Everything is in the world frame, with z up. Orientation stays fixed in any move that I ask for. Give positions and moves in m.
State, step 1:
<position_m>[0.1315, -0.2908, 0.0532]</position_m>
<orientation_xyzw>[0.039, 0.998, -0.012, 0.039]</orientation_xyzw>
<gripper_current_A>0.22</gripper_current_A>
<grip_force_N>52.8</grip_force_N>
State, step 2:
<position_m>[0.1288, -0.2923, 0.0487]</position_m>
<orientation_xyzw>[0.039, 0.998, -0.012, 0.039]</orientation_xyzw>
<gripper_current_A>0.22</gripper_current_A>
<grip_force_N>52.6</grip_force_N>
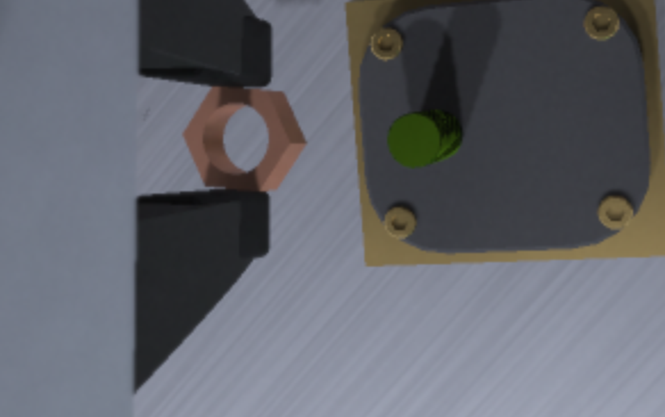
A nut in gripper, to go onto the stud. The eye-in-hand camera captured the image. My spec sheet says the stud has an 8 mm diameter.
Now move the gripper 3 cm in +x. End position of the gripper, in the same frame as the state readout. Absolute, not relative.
[0.1588, -0.2923, 0.0487]
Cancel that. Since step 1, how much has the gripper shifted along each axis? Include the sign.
[-0.0027, -0.0015, -0.0045]
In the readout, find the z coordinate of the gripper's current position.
0.0487 m
